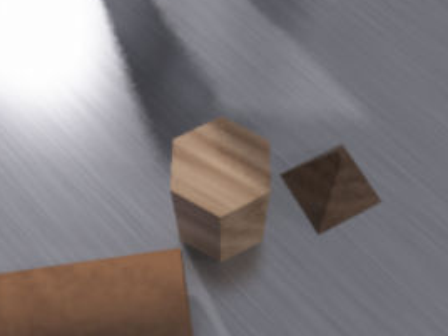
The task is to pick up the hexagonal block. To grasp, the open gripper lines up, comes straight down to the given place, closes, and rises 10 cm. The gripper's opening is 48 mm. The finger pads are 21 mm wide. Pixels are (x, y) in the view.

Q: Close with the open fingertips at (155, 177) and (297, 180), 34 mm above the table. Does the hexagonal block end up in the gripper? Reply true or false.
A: true
